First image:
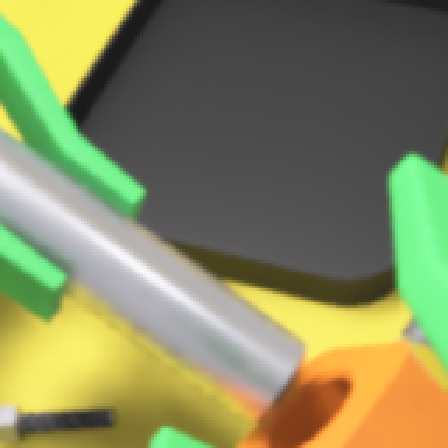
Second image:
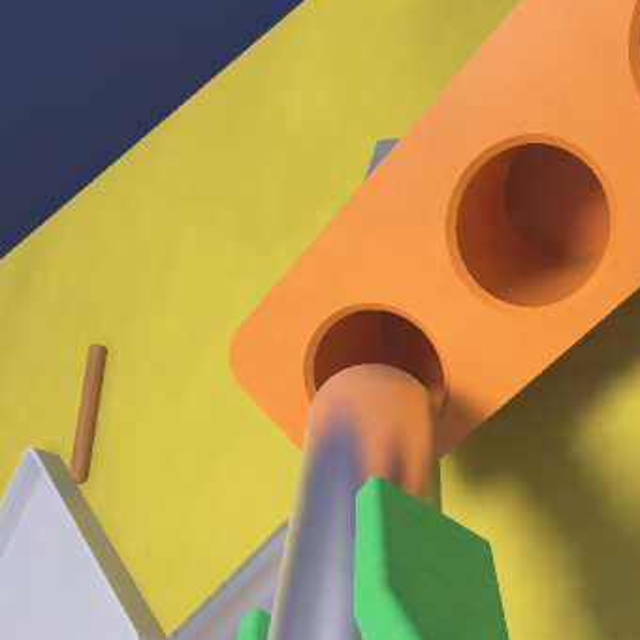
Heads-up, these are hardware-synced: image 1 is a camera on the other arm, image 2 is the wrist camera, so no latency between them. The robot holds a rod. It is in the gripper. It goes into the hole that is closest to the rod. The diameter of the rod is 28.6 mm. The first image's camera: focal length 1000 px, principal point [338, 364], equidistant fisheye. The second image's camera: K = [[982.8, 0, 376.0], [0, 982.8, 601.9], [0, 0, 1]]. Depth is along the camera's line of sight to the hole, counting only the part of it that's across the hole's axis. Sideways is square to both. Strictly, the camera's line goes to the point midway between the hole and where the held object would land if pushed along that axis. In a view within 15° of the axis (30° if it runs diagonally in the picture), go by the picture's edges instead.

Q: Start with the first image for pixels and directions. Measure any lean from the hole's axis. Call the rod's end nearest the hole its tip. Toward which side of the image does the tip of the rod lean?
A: Right
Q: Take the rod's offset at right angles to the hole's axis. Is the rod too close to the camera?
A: No.
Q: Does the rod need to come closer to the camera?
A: Yes.
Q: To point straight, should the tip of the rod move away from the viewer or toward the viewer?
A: away
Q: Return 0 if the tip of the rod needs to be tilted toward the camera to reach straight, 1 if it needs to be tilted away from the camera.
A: 1
